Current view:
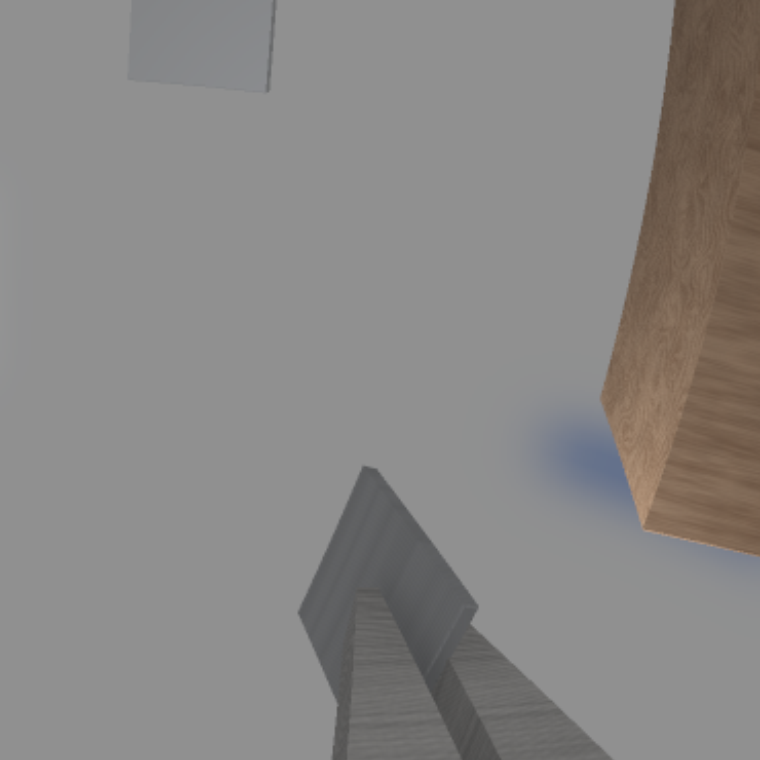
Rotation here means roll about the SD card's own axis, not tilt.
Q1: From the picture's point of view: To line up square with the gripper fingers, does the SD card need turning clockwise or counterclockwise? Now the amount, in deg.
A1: counterclockwise, 13°
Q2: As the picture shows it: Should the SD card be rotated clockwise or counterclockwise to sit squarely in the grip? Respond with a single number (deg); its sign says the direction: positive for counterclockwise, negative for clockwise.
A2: 13
